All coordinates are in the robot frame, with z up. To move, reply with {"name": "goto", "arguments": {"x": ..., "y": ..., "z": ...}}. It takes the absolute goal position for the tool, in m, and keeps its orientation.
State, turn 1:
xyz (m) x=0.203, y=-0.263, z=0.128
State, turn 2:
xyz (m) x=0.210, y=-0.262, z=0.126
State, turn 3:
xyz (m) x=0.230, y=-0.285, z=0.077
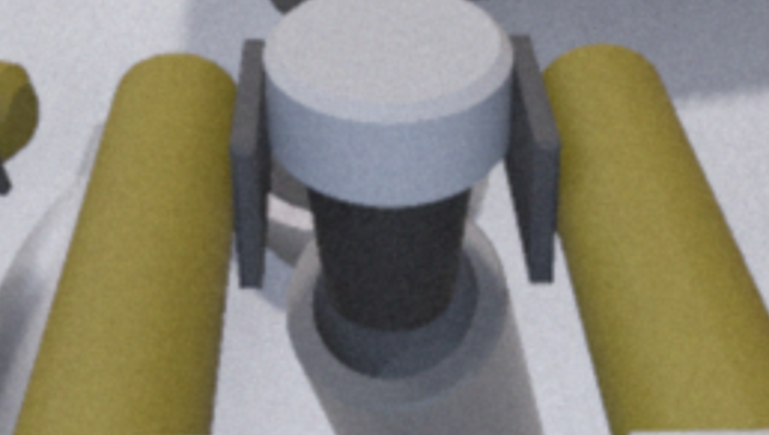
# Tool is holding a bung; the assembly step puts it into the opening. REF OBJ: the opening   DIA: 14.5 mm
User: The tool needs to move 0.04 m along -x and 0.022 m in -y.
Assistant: {"name": "goto", "arguments": {"x": 0.190, "y": -0.307, "z": 0.077}}
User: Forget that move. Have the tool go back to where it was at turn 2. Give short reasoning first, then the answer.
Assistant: Now at x=0.230, y=-0.285, z=0.077
Move by x=-0.020, y=0.023, z=0.049
x: 0.230 - 0.020 = 0.210
y: -0.285 + 0.023 = -0.262
z: 0.077 + 0.049 = 0.126
So: {"name": "goto", "arguments": {"x": 0.210, "y": -0.262, "z": 0.126}}
